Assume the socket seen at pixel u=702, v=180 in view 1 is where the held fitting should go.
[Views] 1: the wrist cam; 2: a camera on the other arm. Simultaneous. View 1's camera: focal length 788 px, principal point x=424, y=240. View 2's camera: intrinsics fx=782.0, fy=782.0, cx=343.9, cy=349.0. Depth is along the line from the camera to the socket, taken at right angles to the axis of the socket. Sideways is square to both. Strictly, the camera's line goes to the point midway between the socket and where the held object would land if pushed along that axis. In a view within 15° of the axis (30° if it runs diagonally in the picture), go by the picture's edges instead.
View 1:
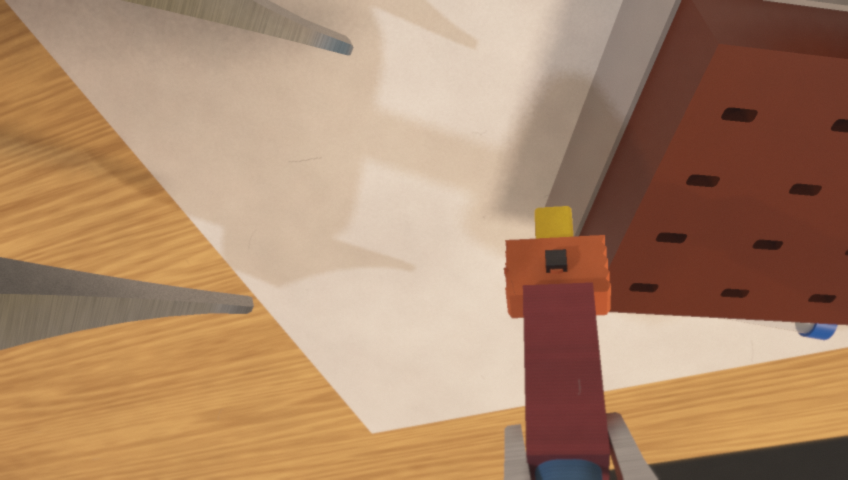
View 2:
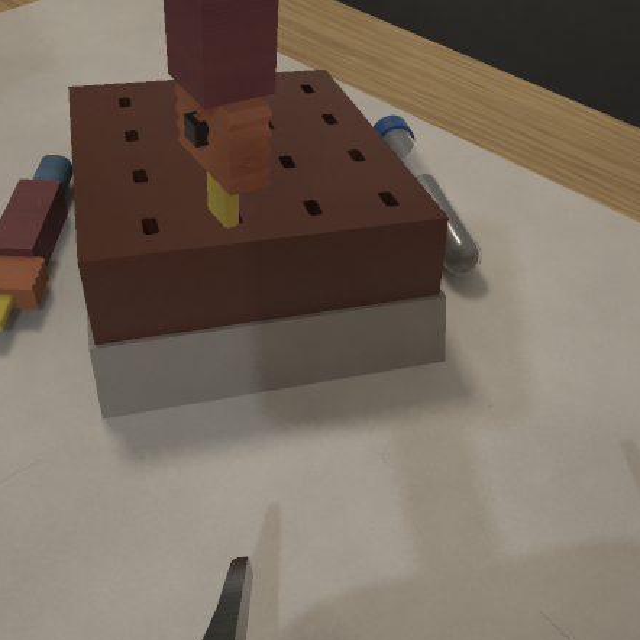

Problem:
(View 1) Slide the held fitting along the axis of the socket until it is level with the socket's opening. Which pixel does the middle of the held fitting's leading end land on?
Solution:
x=532, y=136
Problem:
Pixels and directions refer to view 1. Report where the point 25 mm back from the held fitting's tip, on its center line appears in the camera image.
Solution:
x=558, y=309
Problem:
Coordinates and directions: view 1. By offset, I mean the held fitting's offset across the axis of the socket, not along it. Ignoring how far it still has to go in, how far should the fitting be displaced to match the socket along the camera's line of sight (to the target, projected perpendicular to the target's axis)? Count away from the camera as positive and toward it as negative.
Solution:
+32.1 mm
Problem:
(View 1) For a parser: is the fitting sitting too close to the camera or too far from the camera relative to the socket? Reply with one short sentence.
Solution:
It is too close to the camera.
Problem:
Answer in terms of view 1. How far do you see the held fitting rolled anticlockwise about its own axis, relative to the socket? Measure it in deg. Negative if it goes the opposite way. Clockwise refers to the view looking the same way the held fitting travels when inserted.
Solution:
18
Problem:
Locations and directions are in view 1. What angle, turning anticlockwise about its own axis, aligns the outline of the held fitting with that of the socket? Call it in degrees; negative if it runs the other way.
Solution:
-18
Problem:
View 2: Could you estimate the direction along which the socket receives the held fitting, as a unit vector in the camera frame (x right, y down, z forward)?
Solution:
[-0.03, 0.79, 0.61]
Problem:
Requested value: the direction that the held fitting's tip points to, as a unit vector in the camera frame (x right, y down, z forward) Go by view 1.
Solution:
[0.07, -0.72, 0.69]
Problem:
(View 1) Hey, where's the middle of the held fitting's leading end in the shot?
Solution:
x=552, y=211
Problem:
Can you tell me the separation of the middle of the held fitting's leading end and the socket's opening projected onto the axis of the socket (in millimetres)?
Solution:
23.9
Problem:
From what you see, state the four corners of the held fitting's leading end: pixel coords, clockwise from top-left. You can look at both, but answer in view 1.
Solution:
x=534, y=207, x=571, y=205, x=571, y=215, x=534, y=217
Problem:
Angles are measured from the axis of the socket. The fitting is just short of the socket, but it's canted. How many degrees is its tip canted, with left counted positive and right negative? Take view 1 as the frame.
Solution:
-8°
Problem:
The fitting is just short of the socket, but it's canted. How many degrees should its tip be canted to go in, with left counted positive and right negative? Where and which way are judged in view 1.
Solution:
+8°
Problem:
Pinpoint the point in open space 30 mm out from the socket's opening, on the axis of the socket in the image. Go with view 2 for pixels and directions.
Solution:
x=225, y=89
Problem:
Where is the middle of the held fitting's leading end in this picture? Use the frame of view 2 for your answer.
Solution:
x=223, y=215
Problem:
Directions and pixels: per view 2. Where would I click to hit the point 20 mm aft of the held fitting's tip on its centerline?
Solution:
x=221, y=108
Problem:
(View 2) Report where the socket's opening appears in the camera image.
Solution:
x=233, y=216
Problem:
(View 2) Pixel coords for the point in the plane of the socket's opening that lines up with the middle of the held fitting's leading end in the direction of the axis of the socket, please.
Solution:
x=231, y=328
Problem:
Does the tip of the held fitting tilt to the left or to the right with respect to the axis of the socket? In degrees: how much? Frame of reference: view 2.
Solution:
3 deg left
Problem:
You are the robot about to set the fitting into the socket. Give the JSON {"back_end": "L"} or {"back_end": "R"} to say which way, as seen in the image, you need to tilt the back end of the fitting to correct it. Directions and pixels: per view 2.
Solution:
{"back_end": "L"}
